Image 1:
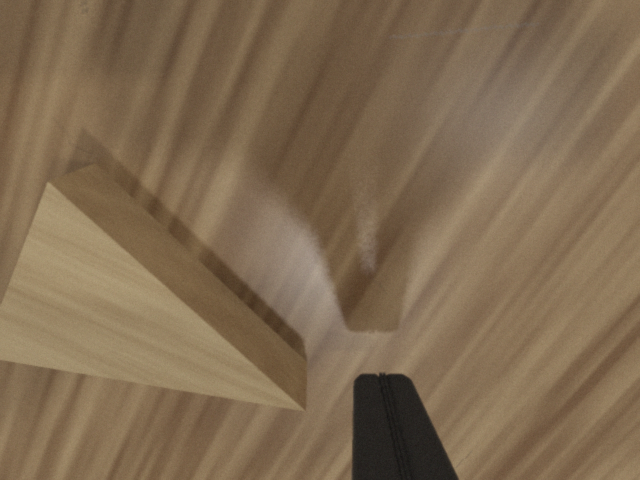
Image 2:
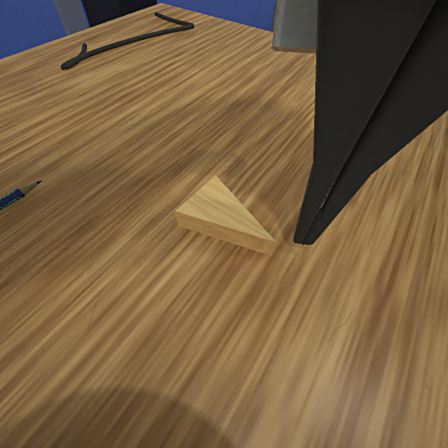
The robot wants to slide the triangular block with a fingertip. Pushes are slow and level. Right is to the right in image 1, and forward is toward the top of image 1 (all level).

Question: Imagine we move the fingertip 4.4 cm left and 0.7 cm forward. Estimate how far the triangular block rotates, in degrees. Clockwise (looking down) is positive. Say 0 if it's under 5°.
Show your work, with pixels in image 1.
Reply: The push goes from (381, 379) to (187, 356).
In image 1, it goes mostly left.
The center of mass is at (136, 304). Projected to the push's height, it's at (127, 315).
The push's line passes below the center of mass.
Pushing left, below the center of mass, turns it clockwise.
Answer: 31
